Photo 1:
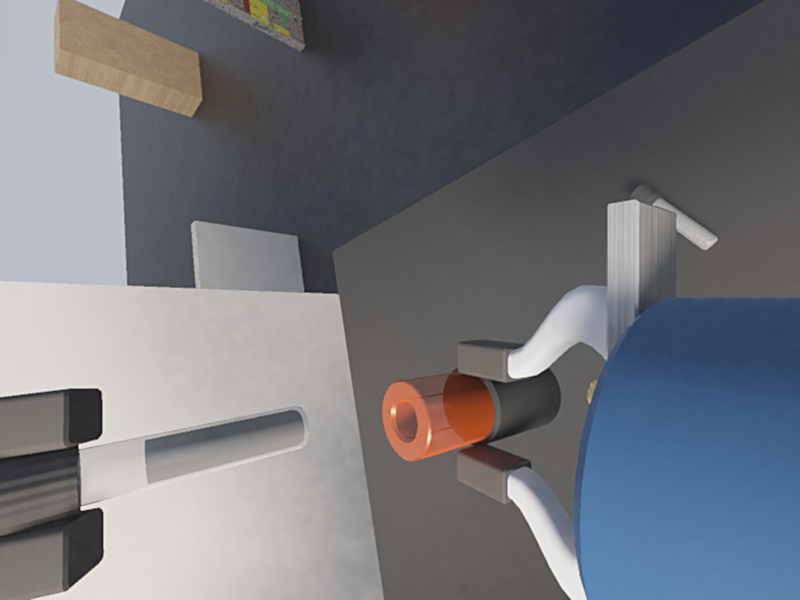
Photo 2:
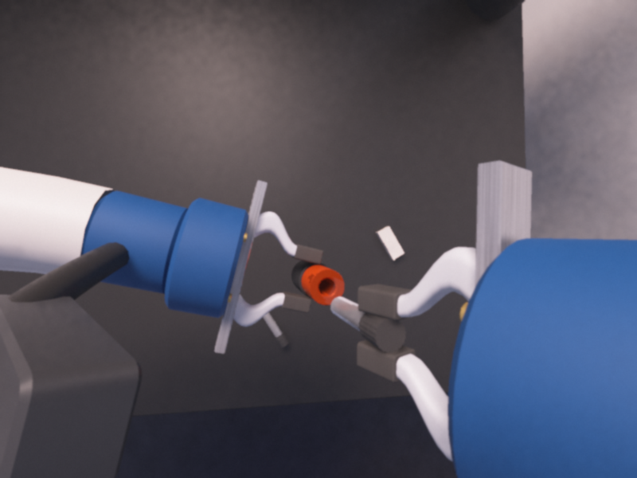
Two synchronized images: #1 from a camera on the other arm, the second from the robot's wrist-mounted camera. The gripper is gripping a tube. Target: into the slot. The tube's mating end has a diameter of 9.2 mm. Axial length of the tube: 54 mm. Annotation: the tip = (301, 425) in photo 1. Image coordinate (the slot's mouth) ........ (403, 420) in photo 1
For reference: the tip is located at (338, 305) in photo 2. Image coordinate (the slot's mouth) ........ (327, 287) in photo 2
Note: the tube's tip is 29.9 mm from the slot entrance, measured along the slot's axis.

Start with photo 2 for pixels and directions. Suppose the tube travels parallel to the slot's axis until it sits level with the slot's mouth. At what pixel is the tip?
(323, 294)

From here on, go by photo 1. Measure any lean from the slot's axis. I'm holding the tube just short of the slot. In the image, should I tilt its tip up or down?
Down

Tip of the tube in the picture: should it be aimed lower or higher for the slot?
lower

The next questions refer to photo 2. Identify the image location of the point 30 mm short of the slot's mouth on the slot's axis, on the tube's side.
(343, 297)

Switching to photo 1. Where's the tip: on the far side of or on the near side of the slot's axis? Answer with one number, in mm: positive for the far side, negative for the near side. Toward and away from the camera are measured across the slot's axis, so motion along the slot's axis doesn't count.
-3.0

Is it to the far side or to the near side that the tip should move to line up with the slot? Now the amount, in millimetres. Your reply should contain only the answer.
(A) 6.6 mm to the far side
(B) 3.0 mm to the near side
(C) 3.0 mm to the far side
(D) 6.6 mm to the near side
C

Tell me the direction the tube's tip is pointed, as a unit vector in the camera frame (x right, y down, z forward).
[0.81, -0.04, 0.59]

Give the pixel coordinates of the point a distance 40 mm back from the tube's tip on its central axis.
(73, 479)

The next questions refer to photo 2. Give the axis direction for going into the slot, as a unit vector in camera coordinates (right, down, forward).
[-0.24, -0.02, 0.97]

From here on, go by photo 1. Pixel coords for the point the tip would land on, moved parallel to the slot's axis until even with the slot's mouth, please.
(407, 404)

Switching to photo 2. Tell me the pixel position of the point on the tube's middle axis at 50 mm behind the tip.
(385, 332)
